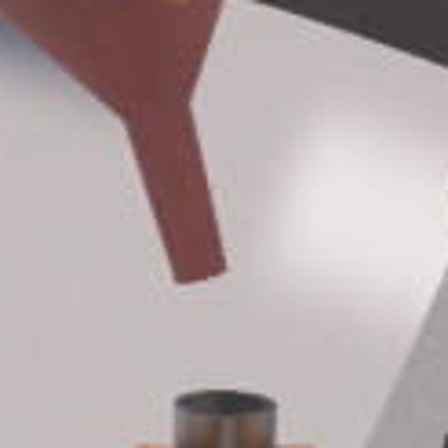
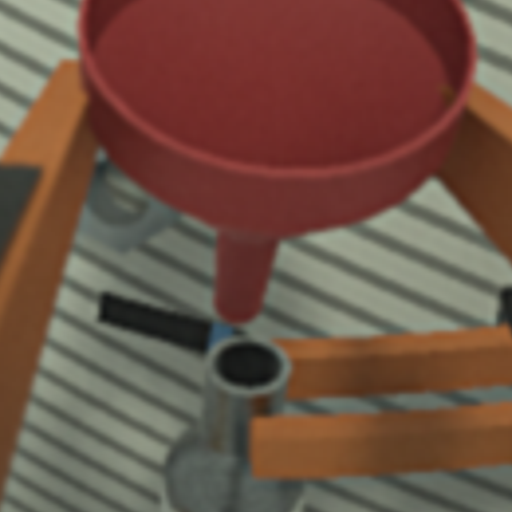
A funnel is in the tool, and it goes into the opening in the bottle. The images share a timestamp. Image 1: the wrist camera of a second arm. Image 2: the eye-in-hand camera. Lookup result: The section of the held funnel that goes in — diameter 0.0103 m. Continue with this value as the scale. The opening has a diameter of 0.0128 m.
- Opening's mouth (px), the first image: [225, 402]
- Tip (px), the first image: [201, 276]
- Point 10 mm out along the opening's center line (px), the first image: [228, 337]
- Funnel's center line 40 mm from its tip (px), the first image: [130, 18]
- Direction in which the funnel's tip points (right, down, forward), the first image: [0.27, 0.95, 0.18]
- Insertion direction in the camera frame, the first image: [-0.02, 0.99, 0.16]
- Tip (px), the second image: [237, 304]
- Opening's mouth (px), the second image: [248, 364]
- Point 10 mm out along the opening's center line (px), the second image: [252, 326]
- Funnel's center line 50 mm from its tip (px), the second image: [268, 102]
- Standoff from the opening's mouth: 18.7 mm
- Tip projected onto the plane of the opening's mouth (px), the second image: [230, 378]
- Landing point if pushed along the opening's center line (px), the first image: [198, 397]

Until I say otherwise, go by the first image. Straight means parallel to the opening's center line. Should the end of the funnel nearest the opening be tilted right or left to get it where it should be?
left

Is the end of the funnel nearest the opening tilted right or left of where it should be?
right

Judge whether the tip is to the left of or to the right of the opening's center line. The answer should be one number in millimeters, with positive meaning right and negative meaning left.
-4.3

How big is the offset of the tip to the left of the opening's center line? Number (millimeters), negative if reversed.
4.3

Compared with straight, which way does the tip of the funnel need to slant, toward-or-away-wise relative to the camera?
Toward the camera

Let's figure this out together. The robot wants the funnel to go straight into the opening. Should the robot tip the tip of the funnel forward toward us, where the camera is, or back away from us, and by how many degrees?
Forward toward us, 3 degrees.

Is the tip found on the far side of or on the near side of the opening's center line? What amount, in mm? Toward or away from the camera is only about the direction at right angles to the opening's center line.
Far side, 2.7 mm

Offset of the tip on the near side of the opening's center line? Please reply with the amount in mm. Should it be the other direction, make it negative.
-2.7
